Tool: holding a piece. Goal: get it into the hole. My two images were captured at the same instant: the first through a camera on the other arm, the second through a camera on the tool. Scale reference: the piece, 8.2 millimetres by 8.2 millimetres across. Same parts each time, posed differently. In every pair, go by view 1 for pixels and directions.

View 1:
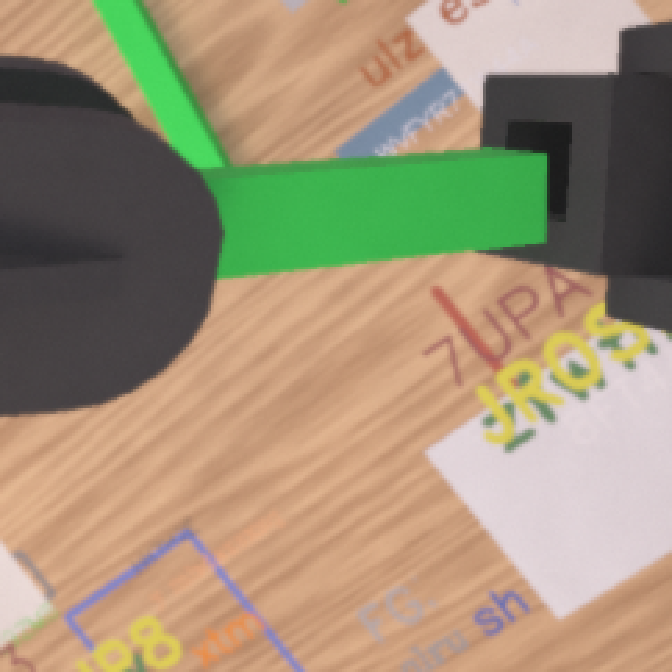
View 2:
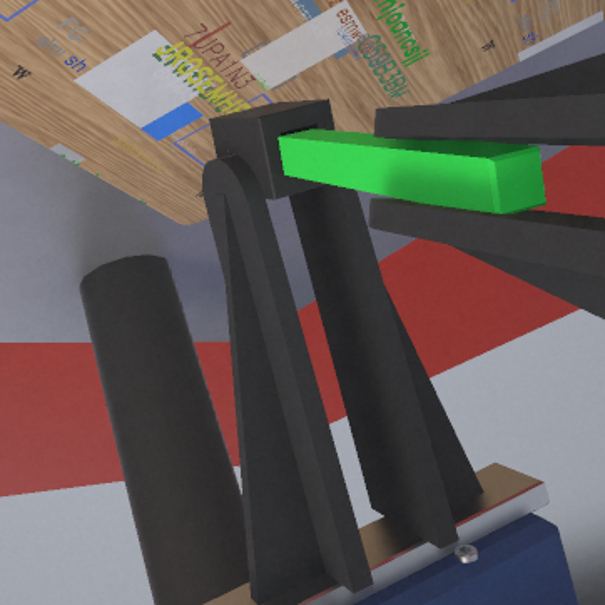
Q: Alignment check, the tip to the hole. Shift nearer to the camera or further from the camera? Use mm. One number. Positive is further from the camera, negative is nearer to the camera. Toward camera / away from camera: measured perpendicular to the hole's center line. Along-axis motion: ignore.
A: -0.1
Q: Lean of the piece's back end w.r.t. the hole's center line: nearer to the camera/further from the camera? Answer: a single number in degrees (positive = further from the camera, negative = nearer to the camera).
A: -1
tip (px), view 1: [520, 193]
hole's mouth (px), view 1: [535, 168]
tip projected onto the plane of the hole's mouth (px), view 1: [534, 193]
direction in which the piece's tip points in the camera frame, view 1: [0.90, -0.07, 0.43]

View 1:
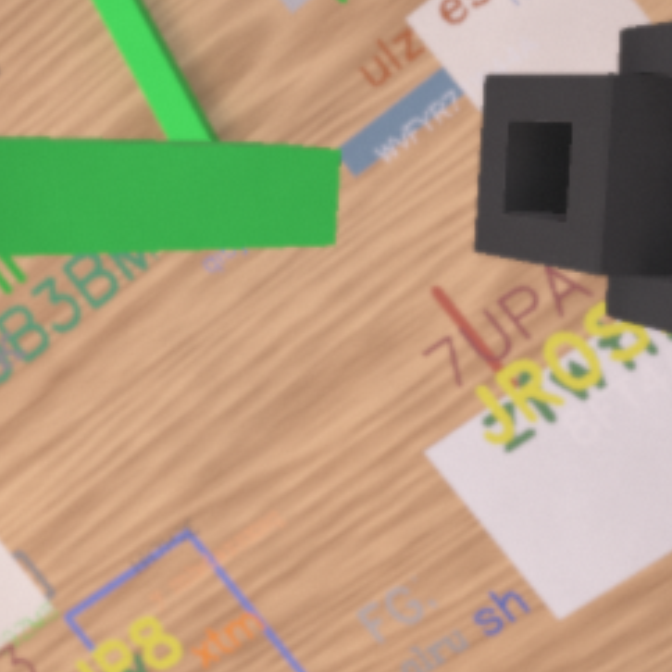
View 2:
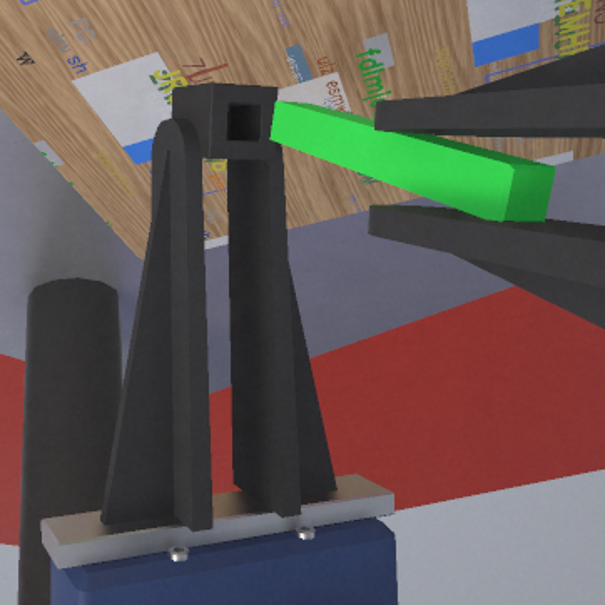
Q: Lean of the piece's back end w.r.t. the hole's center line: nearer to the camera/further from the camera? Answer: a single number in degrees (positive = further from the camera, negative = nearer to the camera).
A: -10
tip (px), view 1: [311, 193]
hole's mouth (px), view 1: [535, 168]
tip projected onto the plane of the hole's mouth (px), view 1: [534, 198]
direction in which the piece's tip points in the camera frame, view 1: [0.82, 0.00, 0.57]

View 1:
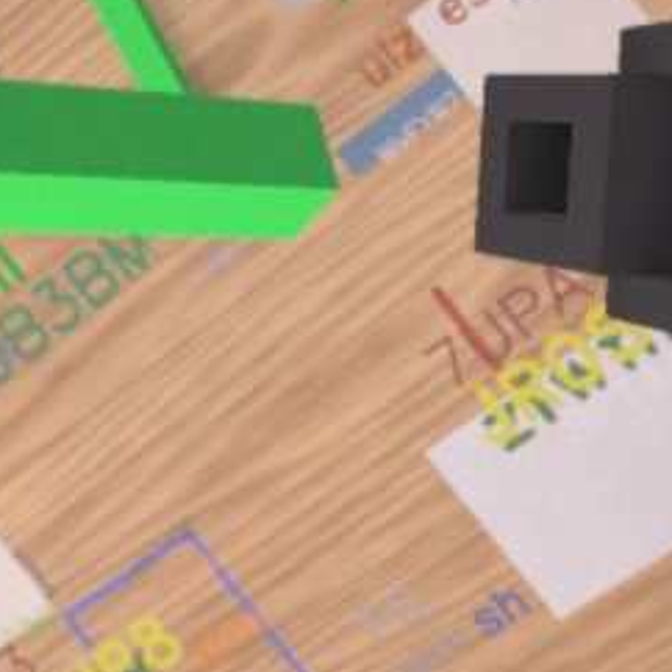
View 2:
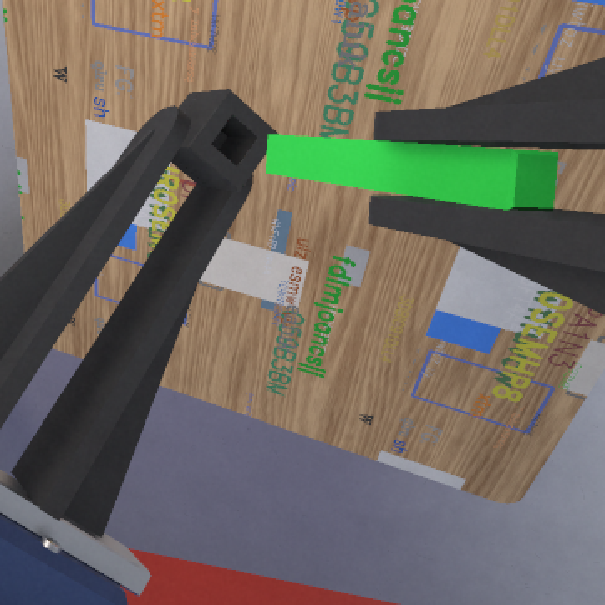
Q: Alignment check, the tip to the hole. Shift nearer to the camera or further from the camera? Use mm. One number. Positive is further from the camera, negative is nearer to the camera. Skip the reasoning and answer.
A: 3.7
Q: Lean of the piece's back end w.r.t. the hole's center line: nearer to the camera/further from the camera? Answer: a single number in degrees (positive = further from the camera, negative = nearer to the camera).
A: -1
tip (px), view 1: [309, 173]
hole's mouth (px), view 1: [535, 168]
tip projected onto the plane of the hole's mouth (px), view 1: [562, 180]
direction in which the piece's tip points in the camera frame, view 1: [0.90, 0.04, 0.43]

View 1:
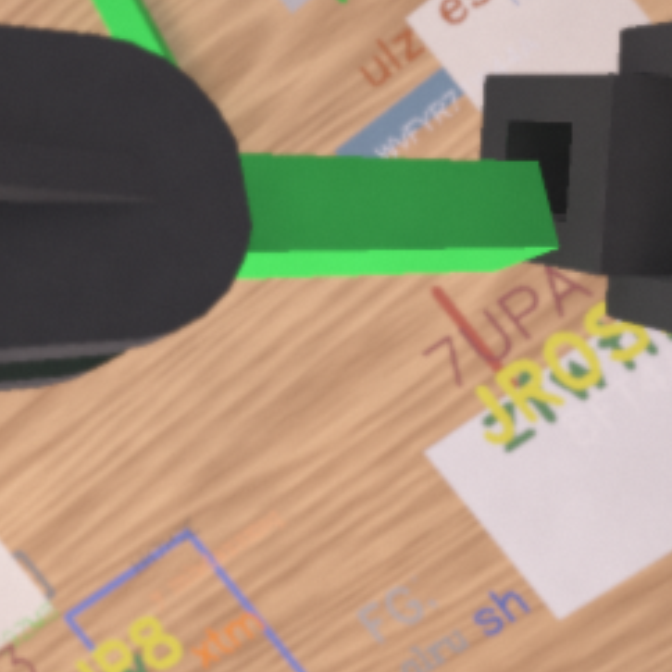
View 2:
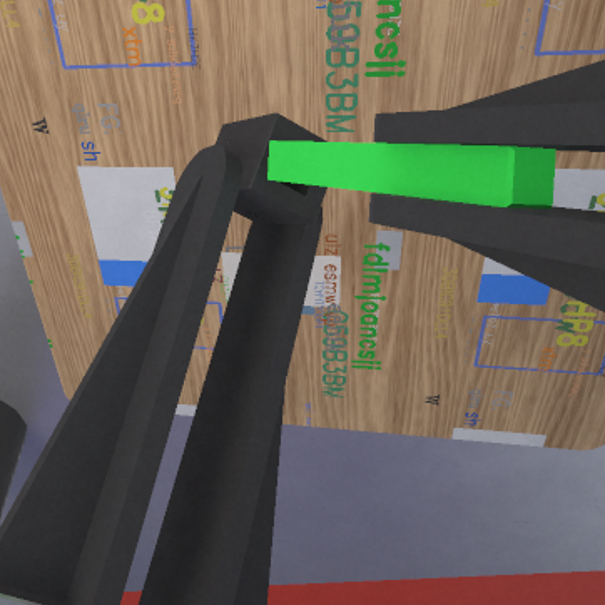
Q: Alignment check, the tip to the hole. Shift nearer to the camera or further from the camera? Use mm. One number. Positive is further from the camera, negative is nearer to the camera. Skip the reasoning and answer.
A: 0.3
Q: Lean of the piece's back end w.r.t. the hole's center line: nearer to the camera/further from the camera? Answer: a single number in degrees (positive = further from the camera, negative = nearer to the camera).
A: -7
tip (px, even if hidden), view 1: [521, 217]
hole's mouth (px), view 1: [535, 168]
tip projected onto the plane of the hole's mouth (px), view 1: [536, 217]
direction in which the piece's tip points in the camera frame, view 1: [0.85, 0.01, 0.52]

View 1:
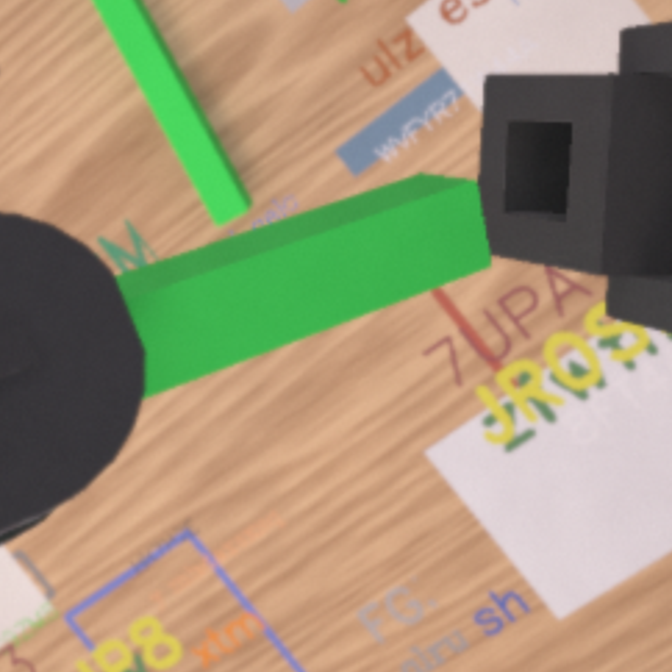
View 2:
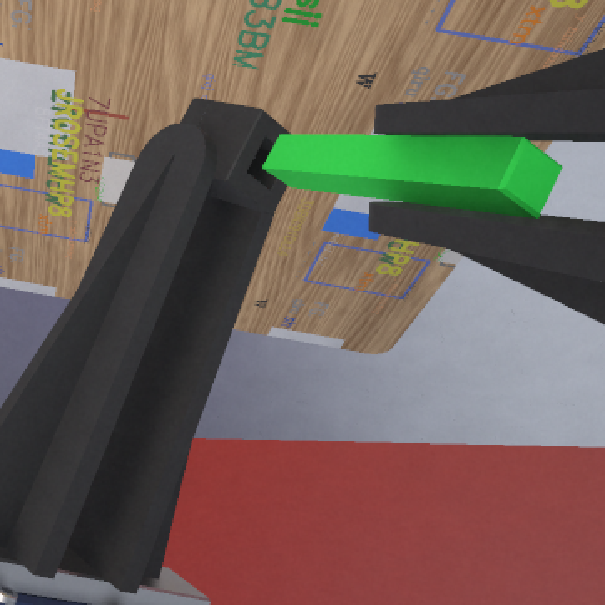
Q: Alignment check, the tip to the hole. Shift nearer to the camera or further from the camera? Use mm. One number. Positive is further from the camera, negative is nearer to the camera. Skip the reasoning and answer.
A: -0.2
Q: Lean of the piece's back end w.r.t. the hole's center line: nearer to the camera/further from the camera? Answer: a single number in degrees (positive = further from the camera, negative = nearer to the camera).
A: 1
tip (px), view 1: [460, 216]
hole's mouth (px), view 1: [535, 168]
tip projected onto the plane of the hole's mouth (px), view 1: [533, 218]
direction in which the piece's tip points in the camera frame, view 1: [0.88, -0.27, 0.39]

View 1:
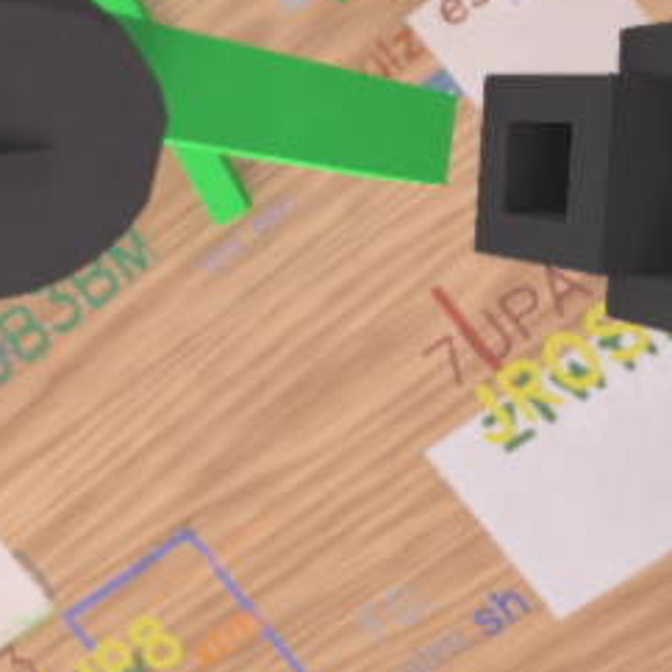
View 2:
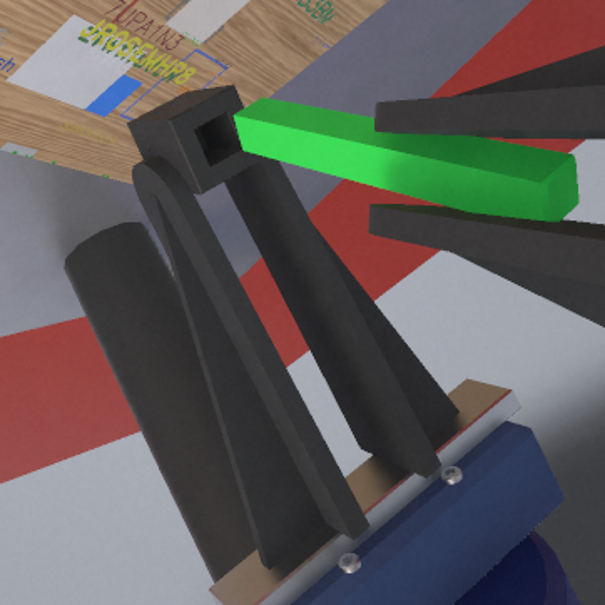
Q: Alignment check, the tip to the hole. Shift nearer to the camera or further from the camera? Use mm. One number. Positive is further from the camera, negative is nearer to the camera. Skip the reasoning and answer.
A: -2.3
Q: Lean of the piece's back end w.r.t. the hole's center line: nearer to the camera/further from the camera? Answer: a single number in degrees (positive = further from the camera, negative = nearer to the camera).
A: -15
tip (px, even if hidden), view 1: [420, 139]
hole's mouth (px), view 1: [535, 168]
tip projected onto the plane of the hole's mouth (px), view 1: [521, 143]
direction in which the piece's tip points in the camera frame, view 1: [0.76, 0.11, 0.64]
